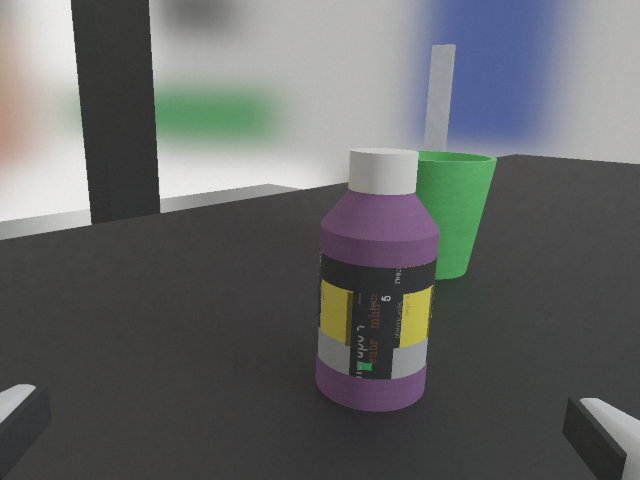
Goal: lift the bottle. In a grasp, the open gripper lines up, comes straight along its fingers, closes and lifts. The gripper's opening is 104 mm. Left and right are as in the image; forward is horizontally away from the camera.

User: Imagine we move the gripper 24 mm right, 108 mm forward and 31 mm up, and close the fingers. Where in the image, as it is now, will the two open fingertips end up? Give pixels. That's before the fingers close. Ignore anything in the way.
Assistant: [246, 177] and [508, 184]

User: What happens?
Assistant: A finger catches its edge, and pushes it aside.
